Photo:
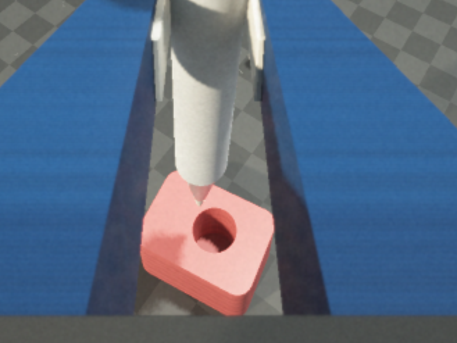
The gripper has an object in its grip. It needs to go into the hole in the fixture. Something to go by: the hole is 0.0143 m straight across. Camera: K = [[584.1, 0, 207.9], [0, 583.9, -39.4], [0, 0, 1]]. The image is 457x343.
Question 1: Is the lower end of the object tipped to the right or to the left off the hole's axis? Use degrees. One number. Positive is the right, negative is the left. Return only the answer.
-1.3

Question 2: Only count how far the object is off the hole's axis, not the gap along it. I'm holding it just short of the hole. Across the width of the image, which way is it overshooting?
To the left.

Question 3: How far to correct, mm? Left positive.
-5 mm

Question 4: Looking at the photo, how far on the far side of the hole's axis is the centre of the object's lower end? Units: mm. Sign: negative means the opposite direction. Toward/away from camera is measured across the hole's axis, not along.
0

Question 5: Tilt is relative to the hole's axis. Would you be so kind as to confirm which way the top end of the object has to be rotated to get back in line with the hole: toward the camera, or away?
Away

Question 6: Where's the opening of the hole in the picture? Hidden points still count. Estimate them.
(214, 229)

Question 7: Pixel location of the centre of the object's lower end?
(199, 204)

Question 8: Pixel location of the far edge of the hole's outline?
(214, 207)

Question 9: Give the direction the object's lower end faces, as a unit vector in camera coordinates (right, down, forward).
[-0.03, 0.67, 0.74]

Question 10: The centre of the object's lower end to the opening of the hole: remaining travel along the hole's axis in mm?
19 mm

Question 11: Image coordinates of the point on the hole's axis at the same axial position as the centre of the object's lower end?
(215, 204)

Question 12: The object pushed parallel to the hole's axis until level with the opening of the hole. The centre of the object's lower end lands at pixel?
(199, 230)
